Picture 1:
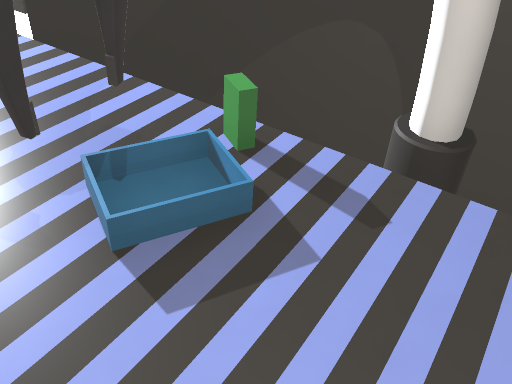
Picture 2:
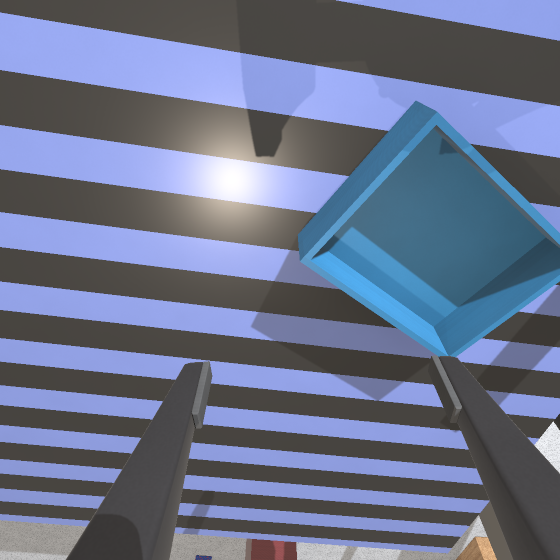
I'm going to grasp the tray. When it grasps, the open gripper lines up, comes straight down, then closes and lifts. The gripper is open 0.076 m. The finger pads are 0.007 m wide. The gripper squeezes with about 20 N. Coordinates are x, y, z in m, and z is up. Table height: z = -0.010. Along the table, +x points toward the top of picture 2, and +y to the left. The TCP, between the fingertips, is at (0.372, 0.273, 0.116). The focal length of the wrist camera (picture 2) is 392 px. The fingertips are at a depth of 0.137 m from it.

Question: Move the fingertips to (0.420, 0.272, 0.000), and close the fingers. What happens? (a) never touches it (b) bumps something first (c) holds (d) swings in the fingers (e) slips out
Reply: b
